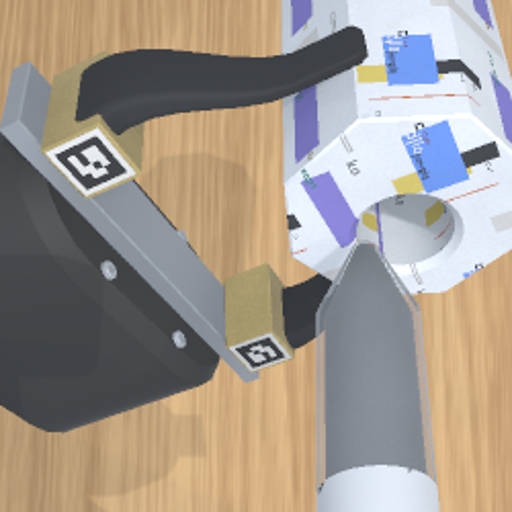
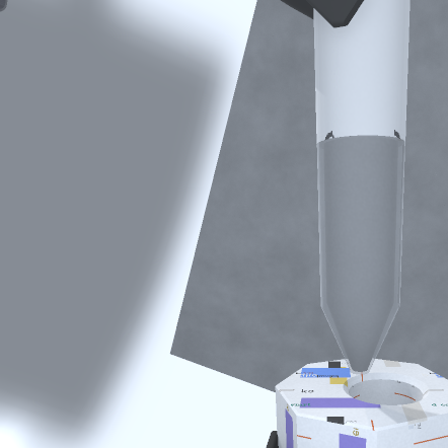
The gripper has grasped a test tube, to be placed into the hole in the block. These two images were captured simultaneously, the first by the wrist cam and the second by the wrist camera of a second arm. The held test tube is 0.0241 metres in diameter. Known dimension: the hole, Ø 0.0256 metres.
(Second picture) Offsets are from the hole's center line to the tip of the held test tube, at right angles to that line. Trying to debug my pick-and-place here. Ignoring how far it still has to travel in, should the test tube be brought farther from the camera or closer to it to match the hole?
Farther

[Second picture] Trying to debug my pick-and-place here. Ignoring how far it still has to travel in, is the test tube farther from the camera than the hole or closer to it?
Closer

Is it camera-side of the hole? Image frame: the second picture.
Yes.

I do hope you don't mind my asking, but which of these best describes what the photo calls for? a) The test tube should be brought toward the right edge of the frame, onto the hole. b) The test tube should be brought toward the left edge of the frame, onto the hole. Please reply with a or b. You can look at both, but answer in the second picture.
a

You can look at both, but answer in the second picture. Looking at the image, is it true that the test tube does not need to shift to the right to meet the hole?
No

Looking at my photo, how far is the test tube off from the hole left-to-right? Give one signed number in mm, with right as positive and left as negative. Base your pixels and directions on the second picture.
-8.7 mm

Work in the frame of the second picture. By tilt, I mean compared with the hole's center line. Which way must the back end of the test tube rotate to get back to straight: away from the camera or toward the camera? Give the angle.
Away from the camera, 2°

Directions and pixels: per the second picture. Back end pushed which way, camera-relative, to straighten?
Away from the camera.
